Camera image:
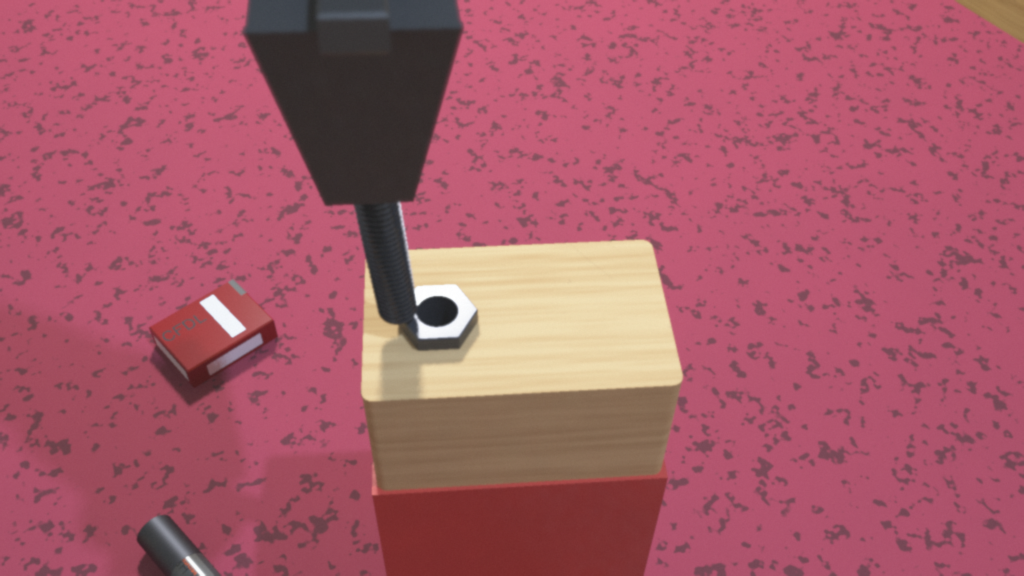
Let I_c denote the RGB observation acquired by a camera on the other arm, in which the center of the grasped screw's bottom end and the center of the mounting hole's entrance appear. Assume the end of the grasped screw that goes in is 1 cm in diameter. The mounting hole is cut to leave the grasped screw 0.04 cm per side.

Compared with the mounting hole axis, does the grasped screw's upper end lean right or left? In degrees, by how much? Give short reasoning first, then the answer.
Bottom at (398, 309)
30 mm back along its center line: (381, 229)
If it were straight, that would be at (388, 221)
The difference has a component of 6.9 px left
At about 4.56 px/mm, that's 6.9 / 4.56 = 1.5 mm
Its upper end leans asin(1.5 / 30) = 3° that way, so its bottom points right
=> Left, 3°
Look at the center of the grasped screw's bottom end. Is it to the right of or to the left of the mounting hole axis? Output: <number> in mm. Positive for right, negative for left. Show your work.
Bottom at (398, 309), mounting hole at (437, 311)
Gap along the axis ≈ 2.3 mm
Pushed straight in, it lands at (398, 315)
Its miss has a component of 38.9 px left
Scale that way ≈ 4.07 px/mm
Offset = 38.9 / 4.07 = 9.6 mm
=> -9.6
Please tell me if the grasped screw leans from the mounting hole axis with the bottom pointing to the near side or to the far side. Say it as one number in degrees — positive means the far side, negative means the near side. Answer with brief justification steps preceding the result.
Bottom at (398, 309)
30 mm back along its center line: (381, 229)
If it were straight, that would be at (388, 221)
The difference has a component of 6.8 px to the near side
At about 3.16 px/mm, that's 6.8 / 3.16 = 2.2 mm
Its upper end leans asin(2.2 / 30) = 4° that way, so its bottom points to the far side
=> 4
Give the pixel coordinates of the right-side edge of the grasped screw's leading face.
(417, 307)
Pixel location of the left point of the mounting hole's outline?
(415, 313)
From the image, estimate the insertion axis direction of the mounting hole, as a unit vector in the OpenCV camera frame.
[-0.02, 0.67, 0.75]
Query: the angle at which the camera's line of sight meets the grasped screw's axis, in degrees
37°
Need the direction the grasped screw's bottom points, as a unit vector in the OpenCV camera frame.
[0.02, 0.60, 0.80]
